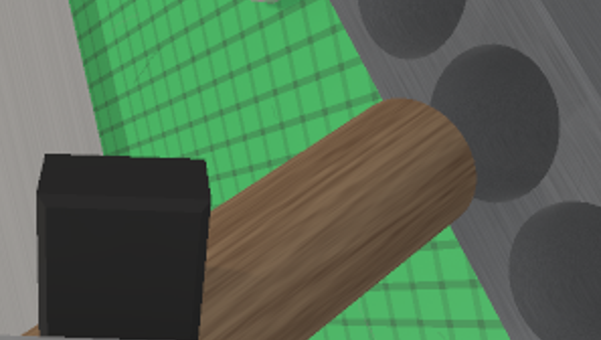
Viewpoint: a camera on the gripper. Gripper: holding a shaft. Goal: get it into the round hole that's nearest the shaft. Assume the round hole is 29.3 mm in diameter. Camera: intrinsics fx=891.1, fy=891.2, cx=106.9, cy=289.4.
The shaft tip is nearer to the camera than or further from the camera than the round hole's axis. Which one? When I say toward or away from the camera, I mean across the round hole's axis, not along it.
Further
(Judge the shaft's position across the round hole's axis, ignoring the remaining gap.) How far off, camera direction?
5.9 mm too far from the camera.
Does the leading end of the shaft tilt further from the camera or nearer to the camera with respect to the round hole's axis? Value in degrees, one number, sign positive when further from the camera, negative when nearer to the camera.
6
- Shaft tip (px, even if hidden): (417, 159)
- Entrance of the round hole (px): (489, 125)
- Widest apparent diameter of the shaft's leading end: 118 px
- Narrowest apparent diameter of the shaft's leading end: 92 px
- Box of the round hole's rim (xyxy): [428, 44, 559, 202]
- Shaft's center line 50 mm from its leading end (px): (236, 291)
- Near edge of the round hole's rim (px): (558, 108)
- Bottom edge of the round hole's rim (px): (504, 202)
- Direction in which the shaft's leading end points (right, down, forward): [0.74, -0.49, 0.46]
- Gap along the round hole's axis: 13.2 mm
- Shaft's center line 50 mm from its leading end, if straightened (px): (190, 213)
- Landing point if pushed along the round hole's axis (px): (468, 147)
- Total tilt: 17°
